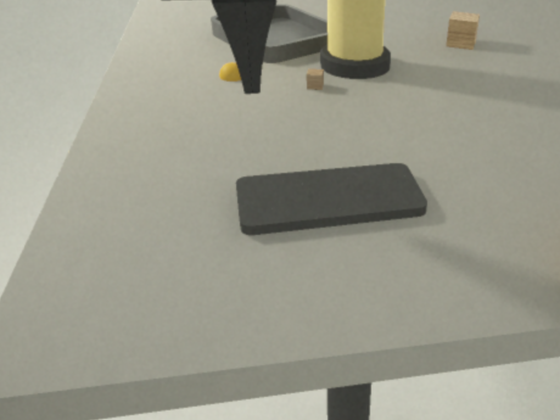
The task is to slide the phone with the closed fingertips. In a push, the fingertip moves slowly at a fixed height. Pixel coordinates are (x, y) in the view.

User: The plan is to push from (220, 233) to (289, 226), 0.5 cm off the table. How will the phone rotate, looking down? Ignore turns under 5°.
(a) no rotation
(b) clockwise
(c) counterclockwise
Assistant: c

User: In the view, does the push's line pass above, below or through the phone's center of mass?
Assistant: Below it

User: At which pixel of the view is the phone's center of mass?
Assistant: (330, 196)
